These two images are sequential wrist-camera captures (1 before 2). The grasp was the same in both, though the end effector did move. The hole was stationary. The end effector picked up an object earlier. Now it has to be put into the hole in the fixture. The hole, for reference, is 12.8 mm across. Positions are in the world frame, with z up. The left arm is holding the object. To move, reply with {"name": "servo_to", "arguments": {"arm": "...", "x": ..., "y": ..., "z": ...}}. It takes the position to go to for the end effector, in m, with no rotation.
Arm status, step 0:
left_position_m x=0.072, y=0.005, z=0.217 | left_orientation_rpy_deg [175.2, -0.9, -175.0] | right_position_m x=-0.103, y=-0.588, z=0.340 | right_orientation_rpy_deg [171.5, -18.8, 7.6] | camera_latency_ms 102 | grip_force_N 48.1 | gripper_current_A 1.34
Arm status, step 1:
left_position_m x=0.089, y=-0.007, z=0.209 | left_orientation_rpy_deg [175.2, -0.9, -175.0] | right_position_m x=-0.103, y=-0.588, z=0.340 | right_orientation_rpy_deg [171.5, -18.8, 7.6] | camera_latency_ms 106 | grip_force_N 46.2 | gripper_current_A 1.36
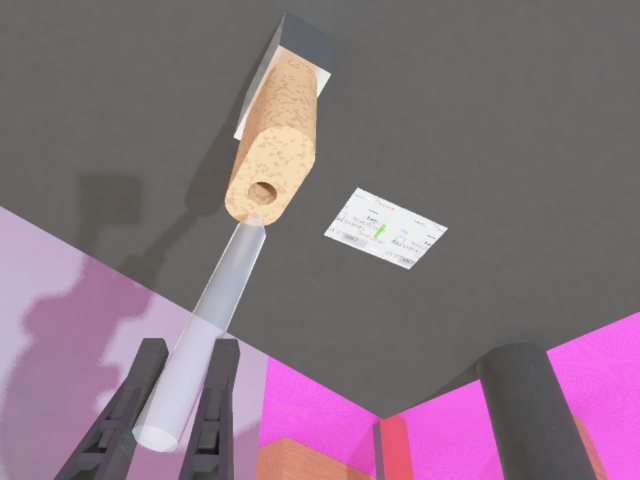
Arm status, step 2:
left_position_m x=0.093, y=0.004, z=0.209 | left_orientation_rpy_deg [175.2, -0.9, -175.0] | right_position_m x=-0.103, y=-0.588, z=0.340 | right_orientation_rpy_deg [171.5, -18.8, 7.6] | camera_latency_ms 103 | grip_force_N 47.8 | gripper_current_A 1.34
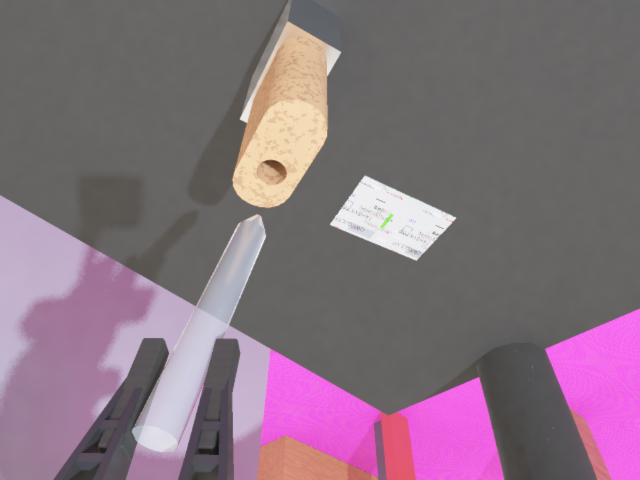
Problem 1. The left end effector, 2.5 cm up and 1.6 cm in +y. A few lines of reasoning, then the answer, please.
Now at x=0.093, y=0.004, z=0.209
Move by x=0.000, y=0.016, z=0.025
x: 0.093 + 0.000 = 0.093
y: 0.004 + 0.016 = 0.020
z: 0.209 + 0.025 = 0.234
Answer: {"name": "servo_to", "arguments": {"arm": "left", "x": 0.093, "y": 0.020, "z": 0.234}}
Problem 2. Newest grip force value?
47.8 N
